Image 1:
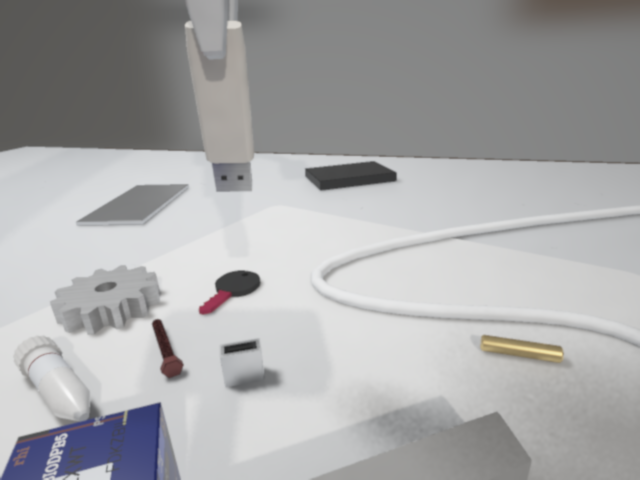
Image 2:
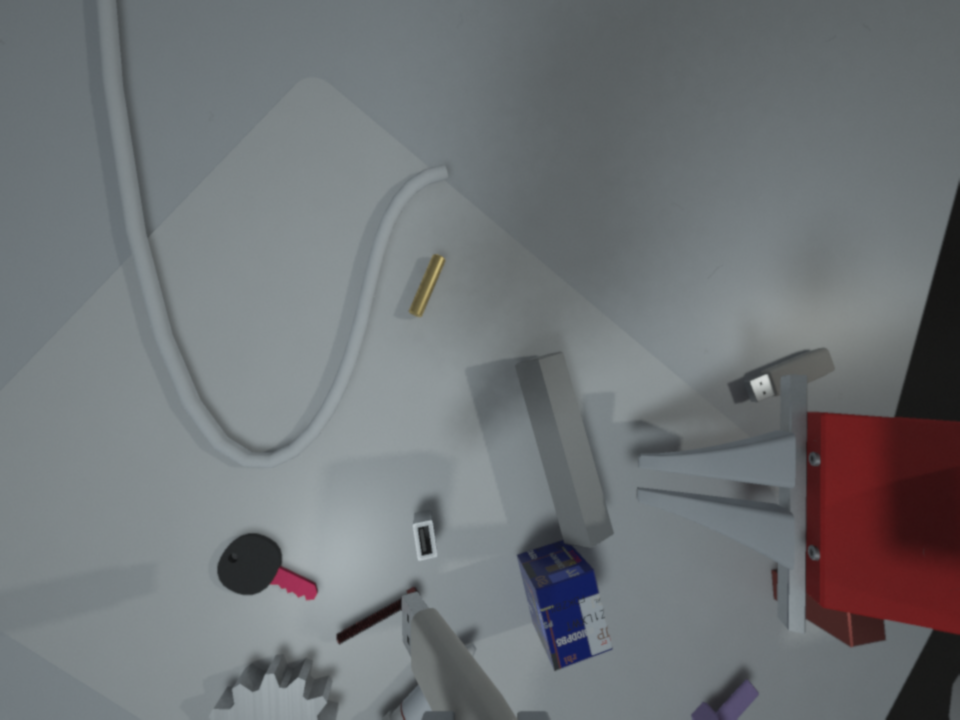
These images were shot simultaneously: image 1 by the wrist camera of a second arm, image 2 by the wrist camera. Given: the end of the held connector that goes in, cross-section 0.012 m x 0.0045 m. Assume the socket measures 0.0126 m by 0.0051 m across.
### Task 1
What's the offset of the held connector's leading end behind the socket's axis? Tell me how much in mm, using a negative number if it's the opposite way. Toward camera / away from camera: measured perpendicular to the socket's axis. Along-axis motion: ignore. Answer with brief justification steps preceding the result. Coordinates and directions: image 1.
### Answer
Image 1: leading end at (234, 188), socket at (240, 347)
Image 2: leading end at (409, 616), socket at (425, 540)
Let g be the gap along the axis, d the offset away from image 1's camera, and s the offset to the right in image 1
s ≈ 5.6 mm
In image 1 it looks 52.2 mm out along the axis: 0.8 g + 0.6 d - 0.01 s = 52.2
In image 2 it looks -4.7 mm across the axis (right is positive): -0.99 d - 0.13 s = -4.7
Solving: g = 62.3 mm, d = 4.0 mm
=> 4.0
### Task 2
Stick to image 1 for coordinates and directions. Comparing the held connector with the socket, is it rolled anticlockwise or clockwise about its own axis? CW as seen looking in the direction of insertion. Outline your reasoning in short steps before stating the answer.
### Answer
Across its leading end, its midline runs from (216, 188) to (252, 188)
Matched to the socket, that would run from (216, 190) to (252, 186)
So it's rolled about 8° clockwise
=> clockwise
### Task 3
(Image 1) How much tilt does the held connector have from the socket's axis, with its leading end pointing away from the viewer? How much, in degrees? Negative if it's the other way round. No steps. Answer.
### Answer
19
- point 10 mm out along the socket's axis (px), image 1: (237, 326)
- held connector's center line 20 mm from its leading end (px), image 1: (227, 134)
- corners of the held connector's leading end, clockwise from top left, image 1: (217, 184), (252, 184), (252, 191), (215, 192)
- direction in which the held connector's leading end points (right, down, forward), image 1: [-0.04, 0.73, 0.68]
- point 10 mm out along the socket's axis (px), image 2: (425, 550)
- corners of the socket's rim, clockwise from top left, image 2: (417, 527), (428, 524), (433, 553), (421, 556)
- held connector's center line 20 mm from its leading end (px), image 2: (436, 658)
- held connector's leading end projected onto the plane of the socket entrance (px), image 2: (413, 529)
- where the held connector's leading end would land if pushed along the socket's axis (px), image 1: (253, 338)
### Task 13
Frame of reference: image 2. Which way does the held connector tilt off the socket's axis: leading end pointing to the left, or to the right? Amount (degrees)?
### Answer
left, 19°
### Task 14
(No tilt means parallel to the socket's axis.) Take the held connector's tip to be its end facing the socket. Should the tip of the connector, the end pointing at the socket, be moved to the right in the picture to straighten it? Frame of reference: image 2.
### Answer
Yes
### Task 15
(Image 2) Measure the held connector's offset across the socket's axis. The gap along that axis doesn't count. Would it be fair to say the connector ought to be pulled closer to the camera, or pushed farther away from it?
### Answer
pushed
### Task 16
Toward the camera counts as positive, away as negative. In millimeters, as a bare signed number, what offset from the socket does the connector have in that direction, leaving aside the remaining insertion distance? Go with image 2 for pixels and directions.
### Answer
4.8
